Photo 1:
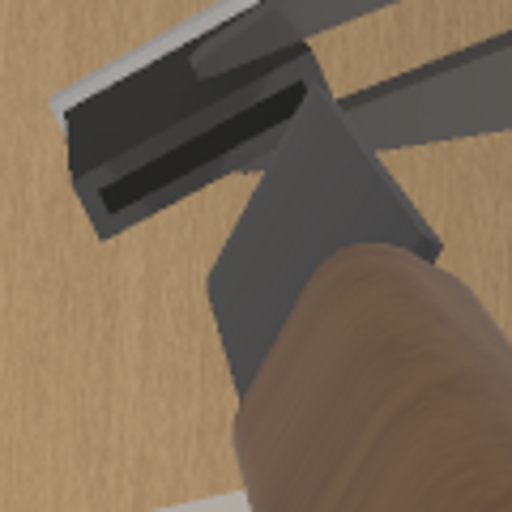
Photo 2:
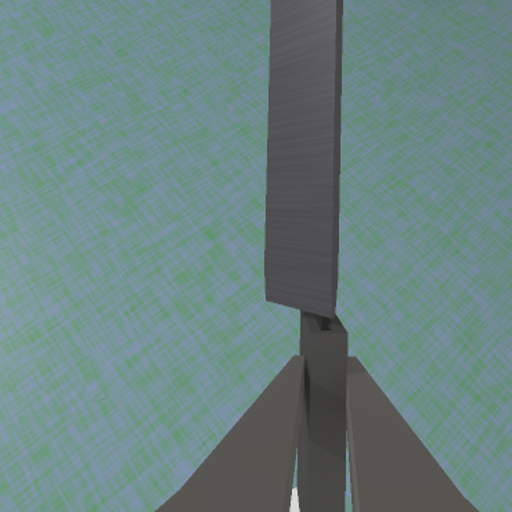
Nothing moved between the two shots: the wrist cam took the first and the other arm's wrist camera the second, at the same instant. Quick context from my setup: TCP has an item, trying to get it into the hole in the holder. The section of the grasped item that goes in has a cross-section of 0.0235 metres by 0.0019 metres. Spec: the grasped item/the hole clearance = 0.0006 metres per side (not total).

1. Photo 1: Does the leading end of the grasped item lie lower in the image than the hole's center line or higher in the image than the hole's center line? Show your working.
Tip at (262, 183), hole at (204, 148)
Gap along the axis ≈ 2.8 mm
Pushed straight in, it lands at (260, 178)
Its miss has a component of 30.0 px toward the bottom of the picture
Scale that way ≈ 9.42 px/mm
Offset = 30.0 / 9.42 = 3.2 mm
Final answer: lower
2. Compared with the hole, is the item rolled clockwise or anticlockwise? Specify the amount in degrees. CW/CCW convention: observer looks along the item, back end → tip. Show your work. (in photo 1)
Across its tip, its midline runs from (210, 278) to (316, 84)
Matched to the hole, that would run from (167, 234) to (360, 131)
So it's rolled about 35° anticlockwise
Final answer: anticlockwise, 35 degrees
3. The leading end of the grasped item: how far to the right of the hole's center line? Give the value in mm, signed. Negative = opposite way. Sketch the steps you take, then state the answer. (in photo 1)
Tip at (262, 183), hole at (204, 148)
Gap along the axis ≈ 2.8 mm
Pushed straight in, it lands at (260, 178)
Its miss has a component of 56.9 px to the right
Scale that way ≈ 9.19 px/mm
Offset = 56.9 / 9.19 = 6.2 mm
Final answer: 6.2
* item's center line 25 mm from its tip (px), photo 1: (286, 235)
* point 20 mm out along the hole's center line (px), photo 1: (218, 185)
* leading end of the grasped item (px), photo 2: (297, 308)
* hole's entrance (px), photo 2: (321, 316)
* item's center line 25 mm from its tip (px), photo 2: (300, 194)
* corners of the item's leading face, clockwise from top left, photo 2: (265, 300), (268, 300), (335, 317), (331, 318)
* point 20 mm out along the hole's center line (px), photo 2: (323, 229)
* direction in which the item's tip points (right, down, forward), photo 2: [-0.02, 1.00, -0.05]
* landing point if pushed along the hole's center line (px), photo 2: (297, 321)
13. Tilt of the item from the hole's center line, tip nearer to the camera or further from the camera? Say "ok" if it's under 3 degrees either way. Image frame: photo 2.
ok
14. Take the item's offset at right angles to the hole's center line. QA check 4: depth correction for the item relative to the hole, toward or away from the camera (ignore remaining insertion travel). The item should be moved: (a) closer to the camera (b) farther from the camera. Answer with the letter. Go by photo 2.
b
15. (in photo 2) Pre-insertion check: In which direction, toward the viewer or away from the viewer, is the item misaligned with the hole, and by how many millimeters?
Toward the viewer, 4.4 mm
